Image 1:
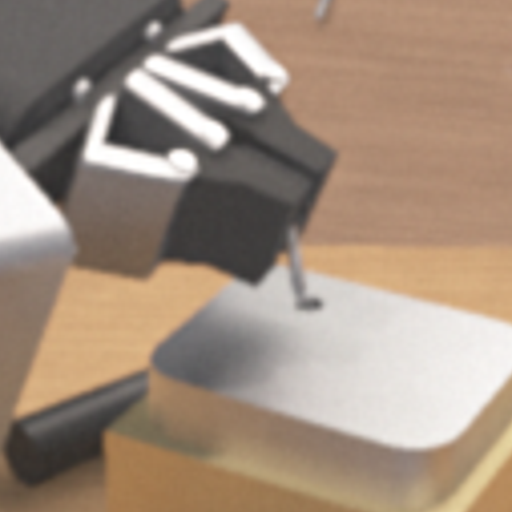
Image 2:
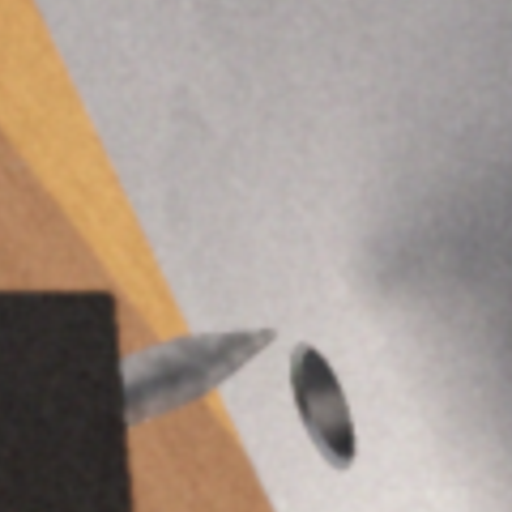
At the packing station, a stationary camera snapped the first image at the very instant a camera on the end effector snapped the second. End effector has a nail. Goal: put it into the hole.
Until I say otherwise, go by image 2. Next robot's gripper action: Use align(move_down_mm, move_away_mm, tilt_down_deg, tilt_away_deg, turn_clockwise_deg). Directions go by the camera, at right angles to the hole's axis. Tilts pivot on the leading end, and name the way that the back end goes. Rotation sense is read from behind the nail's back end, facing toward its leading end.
align(4.1, 6.2, -3, 8, 0)
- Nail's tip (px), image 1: (301, 306)
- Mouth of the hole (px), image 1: (308, 303)
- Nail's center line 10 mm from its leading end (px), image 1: (296, 267)
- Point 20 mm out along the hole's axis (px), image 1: (310, 222)
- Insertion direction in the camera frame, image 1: [-0.02, 0.90, 0.44]
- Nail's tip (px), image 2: (274, 333)
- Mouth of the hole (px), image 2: (321, 406)
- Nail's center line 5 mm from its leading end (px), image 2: (185, 369)
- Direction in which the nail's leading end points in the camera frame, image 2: [0.89, -0.35, 0.30]
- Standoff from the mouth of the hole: 3 mm
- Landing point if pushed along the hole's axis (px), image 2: (338, 311)
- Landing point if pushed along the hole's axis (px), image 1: (301, 320)
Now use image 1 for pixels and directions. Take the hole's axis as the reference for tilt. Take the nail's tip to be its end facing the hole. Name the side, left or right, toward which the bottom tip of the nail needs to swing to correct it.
left
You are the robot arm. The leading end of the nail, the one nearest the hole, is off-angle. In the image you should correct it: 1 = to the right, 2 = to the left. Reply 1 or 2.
2
